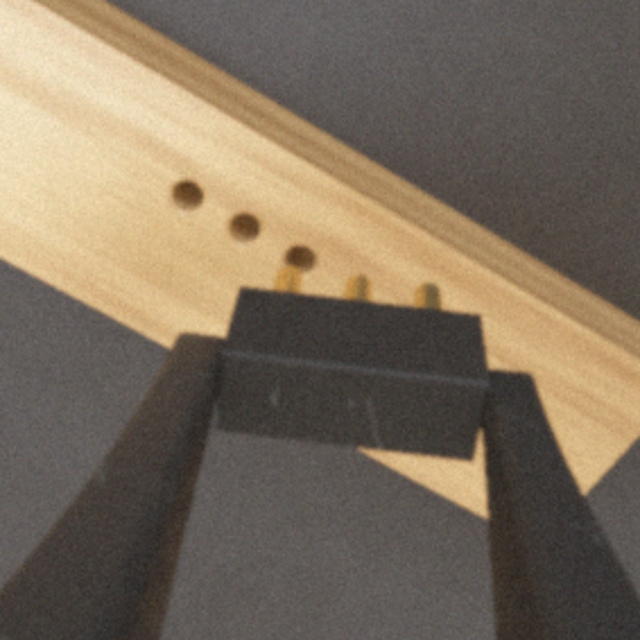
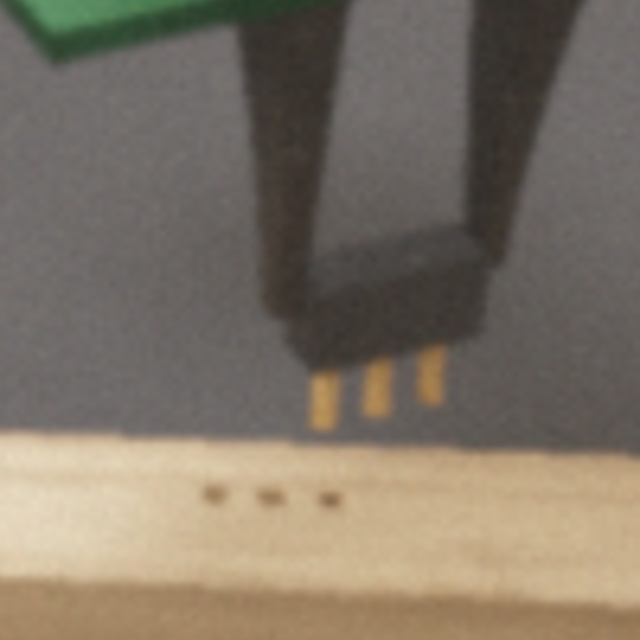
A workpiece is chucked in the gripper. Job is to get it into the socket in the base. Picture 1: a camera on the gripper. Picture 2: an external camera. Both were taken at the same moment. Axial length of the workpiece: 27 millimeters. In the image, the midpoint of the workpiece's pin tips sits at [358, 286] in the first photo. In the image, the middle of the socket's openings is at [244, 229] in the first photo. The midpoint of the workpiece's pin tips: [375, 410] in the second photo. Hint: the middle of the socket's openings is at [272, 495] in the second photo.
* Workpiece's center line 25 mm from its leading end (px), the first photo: [350, 399]
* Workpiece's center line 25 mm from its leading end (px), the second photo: [388, 266]
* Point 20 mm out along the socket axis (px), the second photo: [280, 384]
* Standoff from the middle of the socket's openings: 11.5 mm
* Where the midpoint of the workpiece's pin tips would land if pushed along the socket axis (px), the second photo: [369, 473]
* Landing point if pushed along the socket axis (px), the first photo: [361, 246]
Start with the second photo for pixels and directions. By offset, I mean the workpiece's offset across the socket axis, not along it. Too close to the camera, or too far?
Too far.
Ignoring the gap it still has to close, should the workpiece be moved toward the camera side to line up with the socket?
Yes
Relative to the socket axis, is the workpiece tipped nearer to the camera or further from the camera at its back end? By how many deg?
0 deg
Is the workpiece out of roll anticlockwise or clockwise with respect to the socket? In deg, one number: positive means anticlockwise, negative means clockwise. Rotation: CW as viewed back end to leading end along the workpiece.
25
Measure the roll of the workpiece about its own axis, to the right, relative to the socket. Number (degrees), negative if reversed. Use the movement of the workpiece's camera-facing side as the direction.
25
